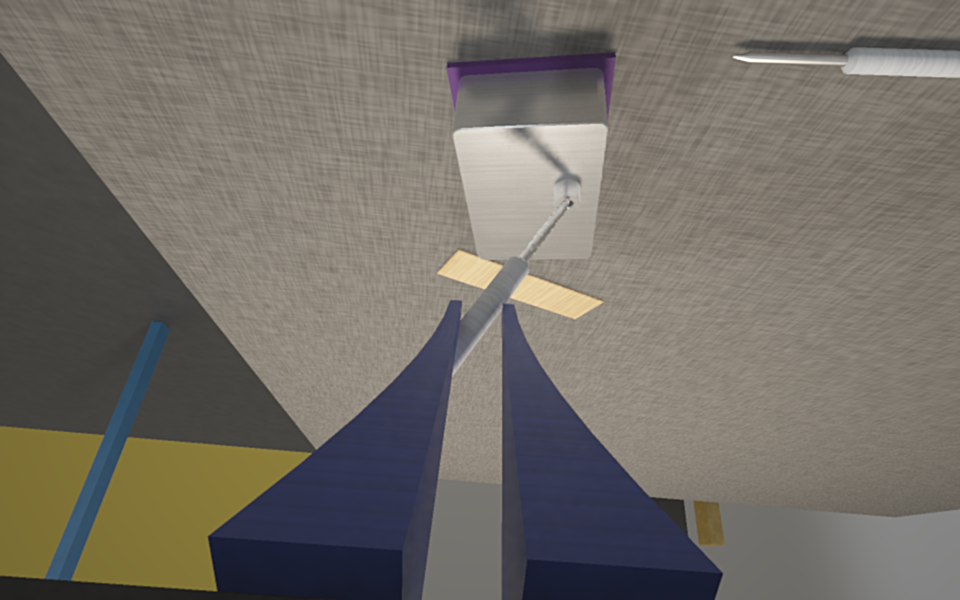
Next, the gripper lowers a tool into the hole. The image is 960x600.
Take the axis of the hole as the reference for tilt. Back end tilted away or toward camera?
toward
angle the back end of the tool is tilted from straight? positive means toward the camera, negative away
+13°
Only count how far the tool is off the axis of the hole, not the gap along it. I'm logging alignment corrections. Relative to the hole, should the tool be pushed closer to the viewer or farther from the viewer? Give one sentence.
It should be pushed farther from the viewer.
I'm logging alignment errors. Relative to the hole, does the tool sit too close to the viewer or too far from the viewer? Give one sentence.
It sits too close to the viewer.
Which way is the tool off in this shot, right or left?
It's off to the right.
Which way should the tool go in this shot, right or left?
It should go left.
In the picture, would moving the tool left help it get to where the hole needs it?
Yes
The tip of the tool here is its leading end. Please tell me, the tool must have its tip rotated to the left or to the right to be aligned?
To the left.
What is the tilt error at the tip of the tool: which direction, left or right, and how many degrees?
Right, 26°
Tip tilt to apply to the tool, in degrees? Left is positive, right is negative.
+26°
